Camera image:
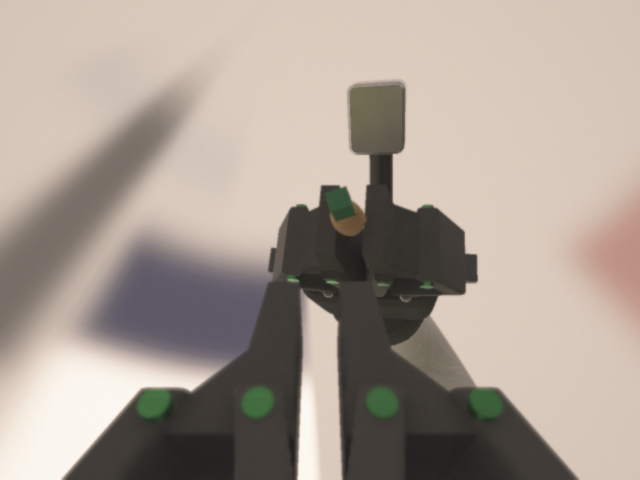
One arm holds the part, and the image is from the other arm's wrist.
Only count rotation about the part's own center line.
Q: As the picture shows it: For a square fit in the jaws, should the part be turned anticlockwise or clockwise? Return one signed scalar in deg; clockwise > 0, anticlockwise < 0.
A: 20
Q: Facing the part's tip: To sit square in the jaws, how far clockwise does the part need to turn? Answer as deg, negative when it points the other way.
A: 20
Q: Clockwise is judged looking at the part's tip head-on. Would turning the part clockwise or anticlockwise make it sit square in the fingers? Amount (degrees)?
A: 20 deg clockwise
